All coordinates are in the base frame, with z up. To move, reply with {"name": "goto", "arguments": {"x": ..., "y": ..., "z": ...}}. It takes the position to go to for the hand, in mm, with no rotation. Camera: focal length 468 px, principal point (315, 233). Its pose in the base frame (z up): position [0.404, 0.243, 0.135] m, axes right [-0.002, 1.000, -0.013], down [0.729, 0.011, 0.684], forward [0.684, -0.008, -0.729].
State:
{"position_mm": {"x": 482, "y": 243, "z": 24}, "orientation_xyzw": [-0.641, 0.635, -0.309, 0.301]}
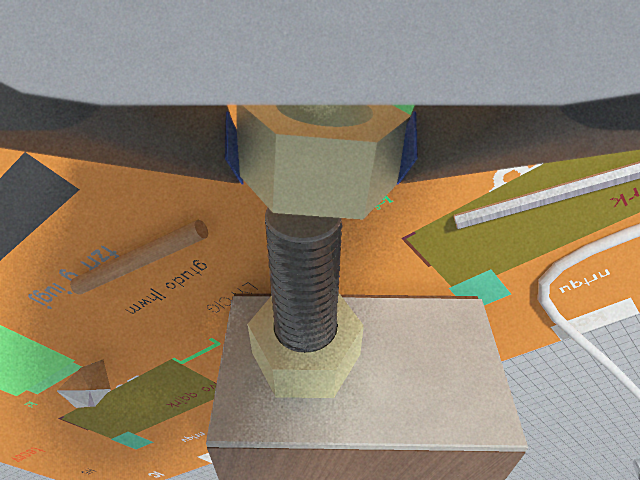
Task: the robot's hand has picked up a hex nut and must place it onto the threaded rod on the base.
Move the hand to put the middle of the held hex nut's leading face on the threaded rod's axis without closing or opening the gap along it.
{"name": "goto", "arguments": {"x": 482, "y": 239, "z": 22}}
